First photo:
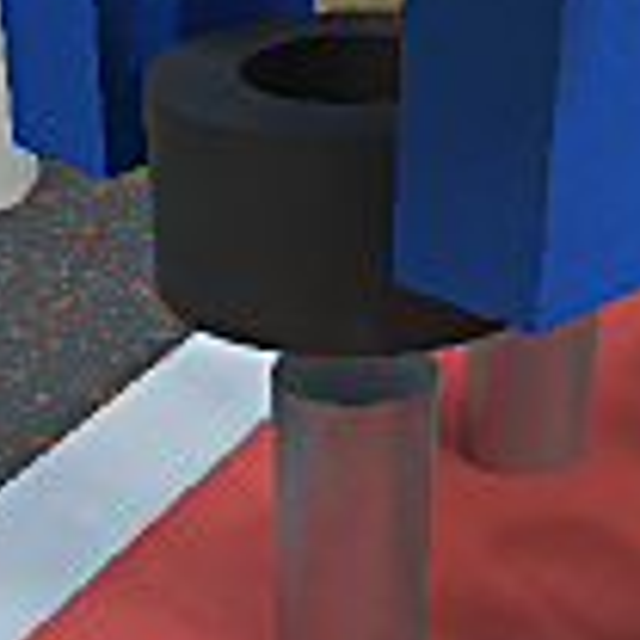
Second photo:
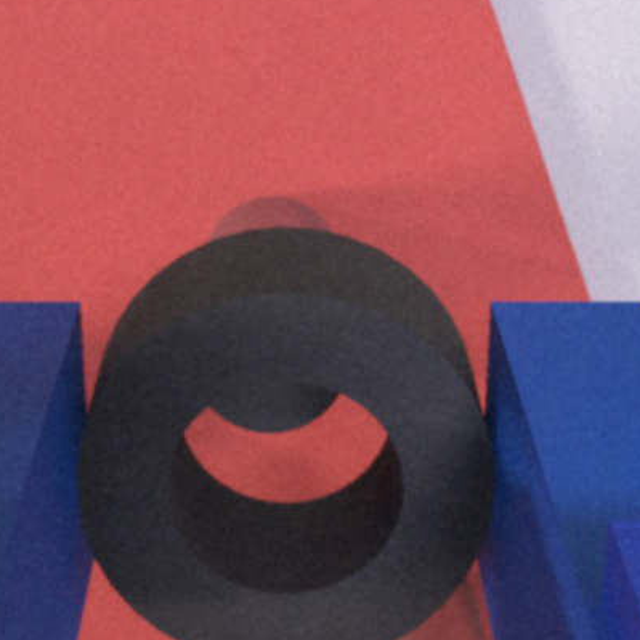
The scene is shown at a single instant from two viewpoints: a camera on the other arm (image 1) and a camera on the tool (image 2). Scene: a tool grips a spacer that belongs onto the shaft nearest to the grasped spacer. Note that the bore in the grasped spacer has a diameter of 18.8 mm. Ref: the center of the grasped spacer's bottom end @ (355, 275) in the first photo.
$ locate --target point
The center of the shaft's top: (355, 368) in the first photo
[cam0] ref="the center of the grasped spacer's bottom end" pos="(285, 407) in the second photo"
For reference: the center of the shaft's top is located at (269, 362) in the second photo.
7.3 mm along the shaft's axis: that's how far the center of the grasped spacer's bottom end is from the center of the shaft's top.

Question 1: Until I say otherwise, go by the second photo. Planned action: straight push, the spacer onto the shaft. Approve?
Yes. It's lined up and straight, so push it straight on.
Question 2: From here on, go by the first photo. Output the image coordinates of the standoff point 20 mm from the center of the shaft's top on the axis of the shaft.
(359, 125)
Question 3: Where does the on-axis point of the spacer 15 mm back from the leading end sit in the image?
(358, 86)
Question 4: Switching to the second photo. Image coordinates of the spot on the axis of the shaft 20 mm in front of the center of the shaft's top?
(267, 456)
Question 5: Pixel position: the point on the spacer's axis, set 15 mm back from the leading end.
(285, 482)
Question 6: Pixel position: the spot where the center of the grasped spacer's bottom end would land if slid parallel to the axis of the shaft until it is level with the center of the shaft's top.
(285, 375)
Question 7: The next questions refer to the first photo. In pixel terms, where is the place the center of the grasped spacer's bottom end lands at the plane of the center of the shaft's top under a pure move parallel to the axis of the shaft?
(353, 359)
